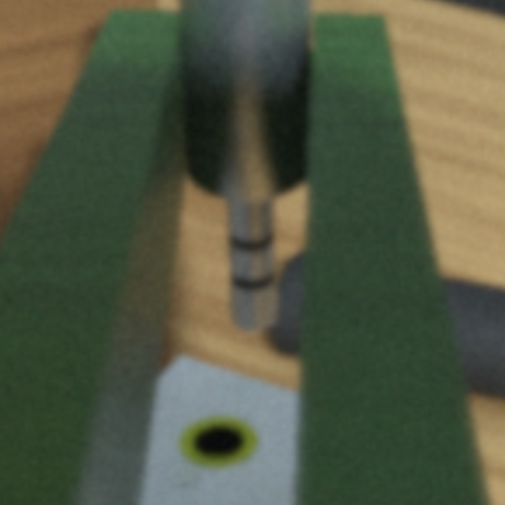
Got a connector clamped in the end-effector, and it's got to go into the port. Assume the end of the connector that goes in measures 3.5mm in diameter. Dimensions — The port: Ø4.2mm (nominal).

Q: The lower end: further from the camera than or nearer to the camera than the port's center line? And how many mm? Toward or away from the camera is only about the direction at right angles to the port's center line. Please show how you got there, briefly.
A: Lower end at [253, 322], port at [218, 442]
Gap along the axis ≈ 10.3 mm
Pushed straight in, it lands at [254, 428]
Its miss has a component of 12.3 px further from the camera
Scale that way ≈ 8.16 px/mm
Offset = 12.3 / 8.16 = 1.5 mm
Answer: further, 1.5 mm
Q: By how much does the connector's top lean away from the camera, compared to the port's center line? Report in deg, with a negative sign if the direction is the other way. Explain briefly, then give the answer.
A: If it were straight, the connector would be seen about 54° from end-on
It's seen about 54° from end-on
Its top leans 54 - 54 = 0°
Answer: 0
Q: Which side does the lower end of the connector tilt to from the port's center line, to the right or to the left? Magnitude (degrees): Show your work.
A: Lower end at [253, 322]
20 mm back along its center line: [247, 96]
If it were straight, that would be at [251, 95]
The difference has a component of 4.0 px to the left
At about 13.9 px/mm, that's 4.0 / 13.9 = 0.3 mm
Its top leans asin(0.3 / 20) = 1° that way, so its lower end points to the right
Answer: right, 1°
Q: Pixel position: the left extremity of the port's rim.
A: [192, 443]
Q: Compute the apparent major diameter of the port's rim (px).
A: 53 px
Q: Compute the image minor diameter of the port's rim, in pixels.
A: 34 px
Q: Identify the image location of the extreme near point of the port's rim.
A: [218, 459]
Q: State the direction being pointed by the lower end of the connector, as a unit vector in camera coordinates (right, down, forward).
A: [-0.03, 0.89, 0.45]
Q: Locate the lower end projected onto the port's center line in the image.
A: [216, 335]
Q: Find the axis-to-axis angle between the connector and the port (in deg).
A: 1°
